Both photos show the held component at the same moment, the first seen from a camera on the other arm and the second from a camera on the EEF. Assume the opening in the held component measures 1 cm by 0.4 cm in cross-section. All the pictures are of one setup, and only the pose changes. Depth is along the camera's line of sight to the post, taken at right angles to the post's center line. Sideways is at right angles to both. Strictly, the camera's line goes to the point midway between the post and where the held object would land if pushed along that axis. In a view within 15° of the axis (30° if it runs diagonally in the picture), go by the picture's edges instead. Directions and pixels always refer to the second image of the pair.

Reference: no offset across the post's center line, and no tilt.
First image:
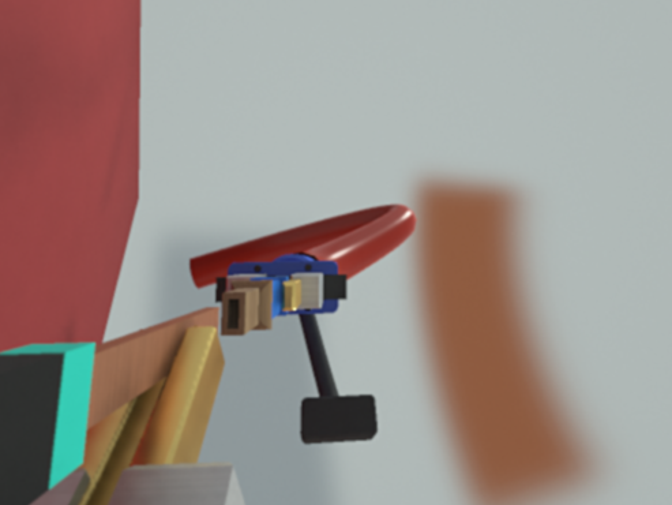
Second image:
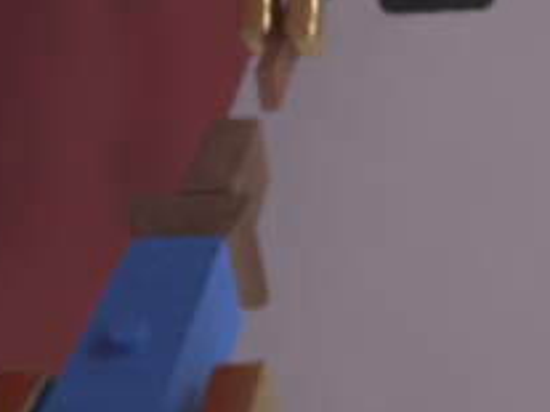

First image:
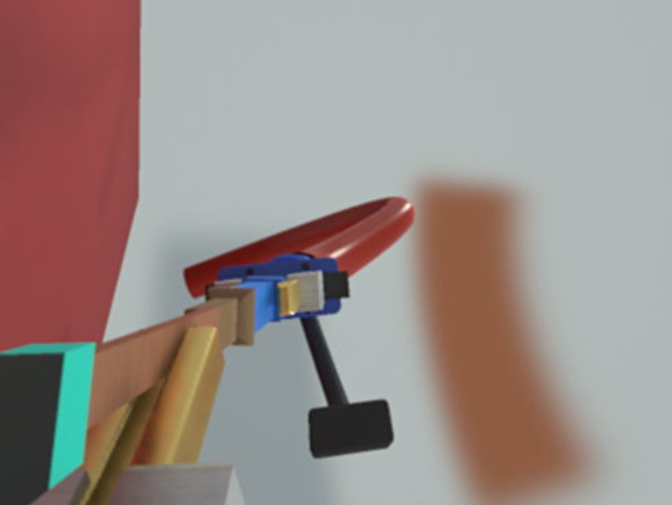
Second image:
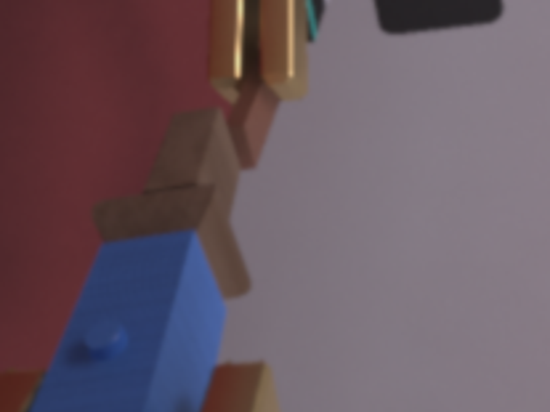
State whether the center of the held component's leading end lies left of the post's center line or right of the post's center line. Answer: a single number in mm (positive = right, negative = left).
-5.6
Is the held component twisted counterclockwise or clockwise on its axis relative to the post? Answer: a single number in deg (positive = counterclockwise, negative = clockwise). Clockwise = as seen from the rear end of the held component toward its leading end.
1.2
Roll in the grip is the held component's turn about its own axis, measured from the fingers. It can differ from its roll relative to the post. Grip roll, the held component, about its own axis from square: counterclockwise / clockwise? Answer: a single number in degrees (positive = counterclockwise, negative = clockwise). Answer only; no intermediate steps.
5.4
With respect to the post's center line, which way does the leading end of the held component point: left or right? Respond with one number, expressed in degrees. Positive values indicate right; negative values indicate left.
-5.4
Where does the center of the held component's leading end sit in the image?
(208, 141)

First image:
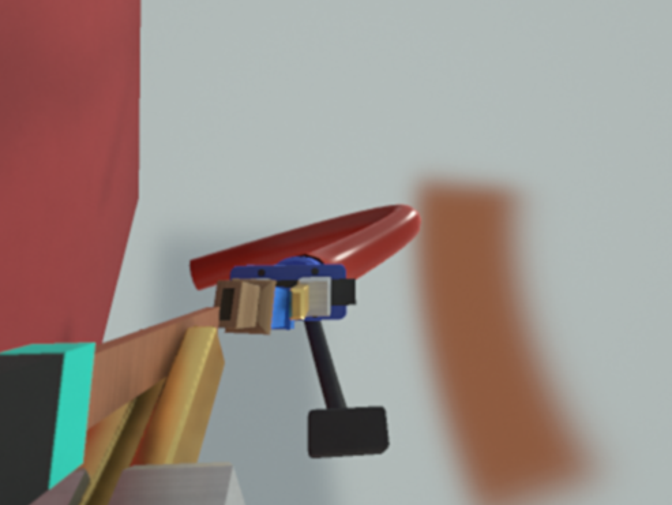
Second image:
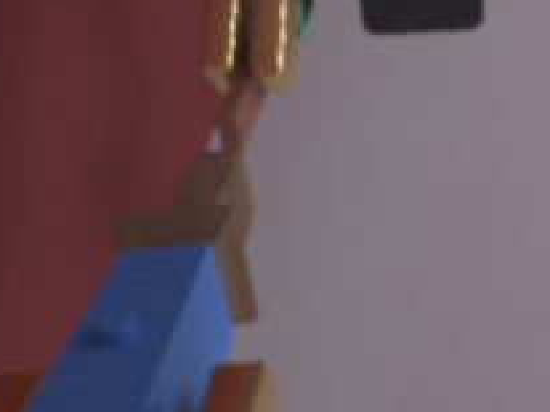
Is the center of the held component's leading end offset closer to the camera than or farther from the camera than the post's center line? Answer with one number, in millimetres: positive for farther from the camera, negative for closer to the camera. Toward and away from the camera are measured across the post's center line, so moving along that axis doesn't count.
3.6
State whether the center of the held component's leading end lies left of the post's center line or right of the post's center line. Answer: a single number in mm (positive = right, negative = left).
3.2
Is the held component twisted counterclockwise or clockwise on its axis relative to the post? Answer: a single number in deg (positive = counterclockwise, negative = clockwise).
3.6
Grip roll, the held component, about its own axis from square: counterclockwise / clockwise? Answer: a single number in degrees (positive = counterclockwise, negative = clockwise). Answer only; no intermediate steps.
3.8
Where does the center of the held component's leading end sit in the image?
(226, 183)

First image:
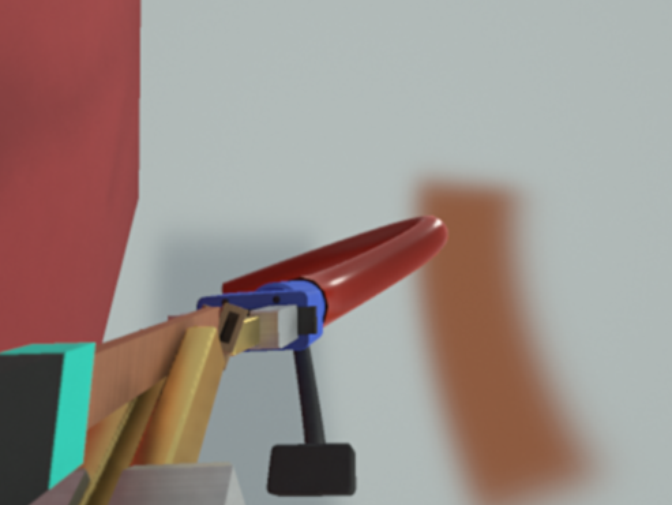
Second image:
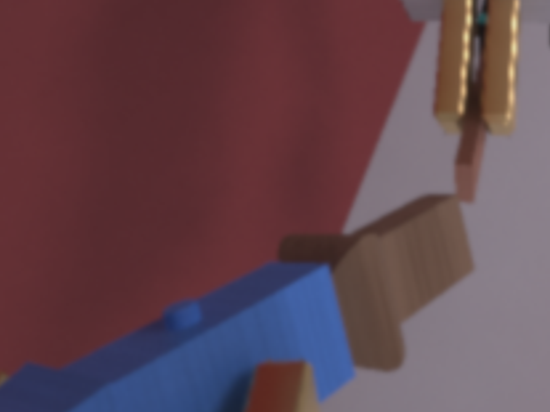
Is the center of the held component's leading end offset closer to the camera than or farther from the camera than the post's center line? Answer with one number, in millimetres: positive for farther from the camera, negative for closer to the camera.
-3.6
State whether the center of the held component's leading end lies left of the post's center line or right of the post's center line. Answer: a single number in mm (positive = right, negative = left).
-1.0
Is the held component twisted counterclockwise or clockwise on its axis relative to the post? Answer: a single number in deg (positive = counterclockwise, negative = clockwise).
19.1
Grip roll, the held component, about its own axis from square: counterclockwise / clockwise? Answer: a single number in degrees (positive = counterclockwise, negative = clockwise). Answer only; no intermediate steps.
14.5
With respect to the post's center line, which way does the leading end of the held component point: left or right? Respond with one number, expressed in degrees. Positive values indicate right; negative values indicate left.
29.6
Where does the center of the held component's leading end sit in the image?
(448, 232)

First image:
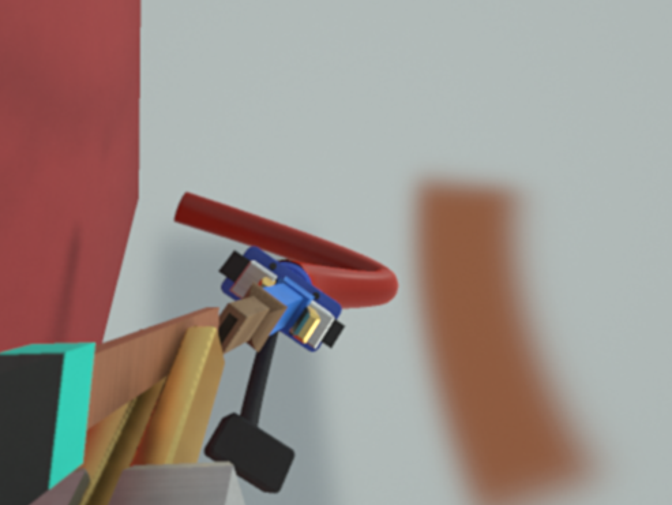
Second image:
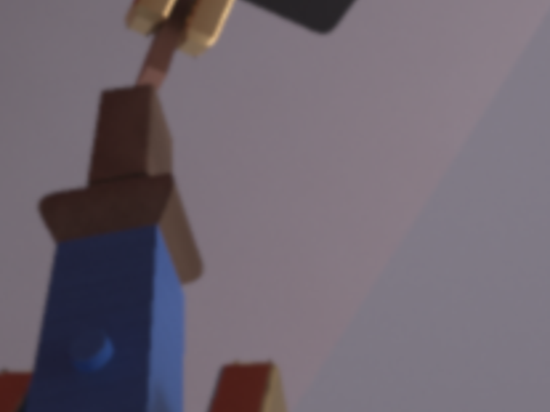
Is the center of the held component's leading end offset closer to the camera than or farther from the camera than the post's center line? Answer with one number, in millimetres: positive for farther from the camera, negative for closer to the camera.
-3.5
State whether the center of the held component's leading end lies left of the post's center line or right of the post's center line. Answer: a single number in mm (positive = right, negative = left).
0.3
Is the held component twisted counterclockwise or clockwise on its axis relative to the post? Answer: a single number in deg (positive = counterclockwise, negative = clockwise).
35.0
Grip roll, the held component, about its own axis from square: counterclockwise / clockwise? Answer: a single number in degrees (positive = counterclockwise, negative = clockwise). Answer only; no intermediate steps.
-1.2
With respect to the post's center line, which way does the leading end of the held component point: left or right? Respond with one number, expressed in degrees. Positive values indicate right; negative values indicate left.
-8.5
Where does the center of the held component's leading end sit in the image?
(138, 117)
